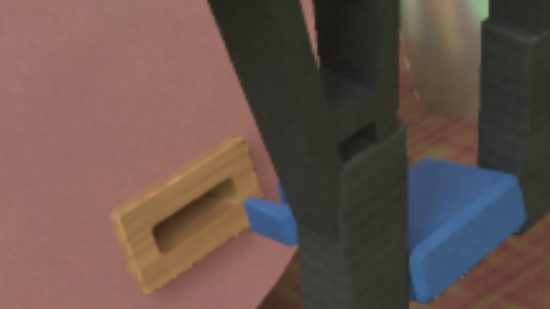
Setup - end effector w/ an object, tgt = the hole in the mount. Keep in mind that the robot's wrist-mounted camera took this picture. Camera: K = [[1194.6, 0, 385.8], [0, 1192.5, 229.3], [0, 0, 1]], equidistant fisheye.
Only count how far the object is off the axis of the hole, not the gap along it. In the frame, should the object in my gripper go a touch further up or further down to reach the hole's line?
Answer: down

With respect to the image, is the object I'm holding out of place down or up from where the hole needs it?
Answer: up

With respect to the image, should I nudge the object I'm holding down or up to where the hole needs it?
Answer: down

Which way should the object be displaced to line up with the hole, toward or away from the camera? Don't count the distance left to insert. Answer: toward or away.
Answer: away
